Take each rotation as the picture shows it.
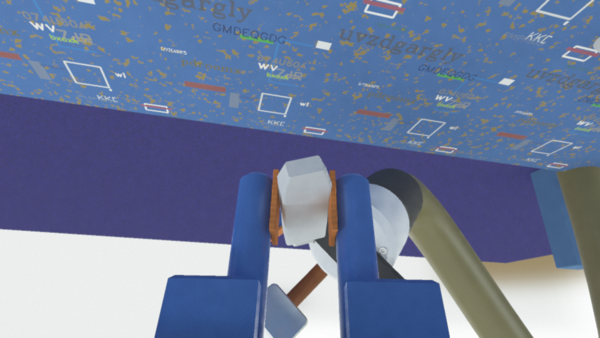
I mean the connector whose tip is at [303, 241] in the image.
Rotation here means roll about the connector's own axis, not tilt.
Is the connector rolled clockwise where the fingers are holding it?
no
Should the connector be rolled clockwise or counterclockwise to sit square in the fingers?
clockwise
